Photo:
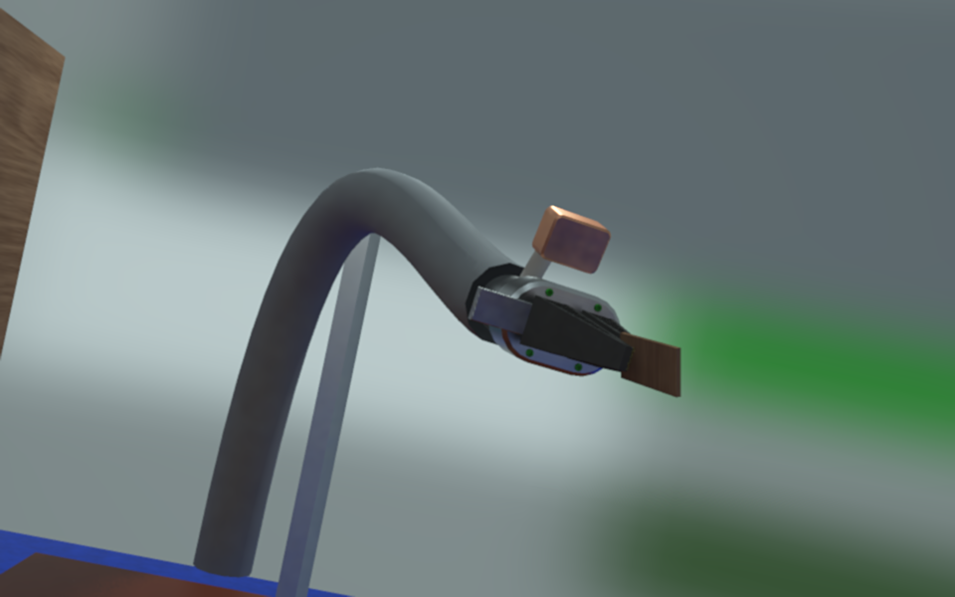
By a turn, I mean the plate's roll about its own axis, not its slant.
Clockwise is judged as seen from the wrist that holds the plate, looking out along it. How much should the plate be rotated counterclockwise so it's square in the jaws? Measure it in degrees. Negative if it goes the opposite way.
+20
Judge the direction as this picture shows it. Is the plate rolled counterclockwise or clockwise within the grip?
counterclockwise
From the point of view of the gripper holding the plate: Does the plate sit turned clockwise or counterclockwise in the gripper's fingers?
clockwise
